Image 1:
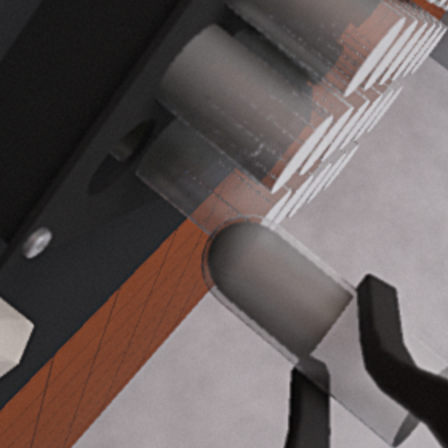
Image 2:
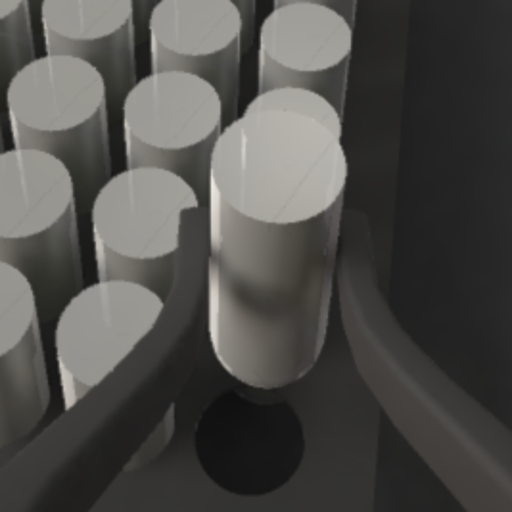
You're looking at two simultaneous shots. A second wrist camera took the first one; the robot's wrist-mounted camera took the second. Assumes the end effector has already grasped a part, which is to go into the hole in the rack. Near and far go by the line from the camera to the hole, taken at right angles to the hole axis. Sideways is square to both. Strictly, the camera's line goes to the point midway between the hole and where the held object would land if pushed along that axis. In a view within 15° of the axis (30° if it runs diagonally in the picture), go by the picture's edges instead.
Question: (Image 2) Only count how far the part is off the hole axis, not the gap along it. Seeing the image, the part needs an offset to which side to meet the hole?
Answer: The left

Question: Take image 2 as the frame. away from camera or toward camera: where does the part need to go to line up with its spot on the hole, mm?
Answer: toward camera, 3.4 mm

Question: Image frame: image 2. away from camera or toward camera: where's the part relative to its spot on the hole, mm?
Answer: away from camera, 3.4 mm

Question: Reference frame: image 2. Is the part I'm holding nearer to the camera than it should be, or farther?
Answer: It's farther than it should be.
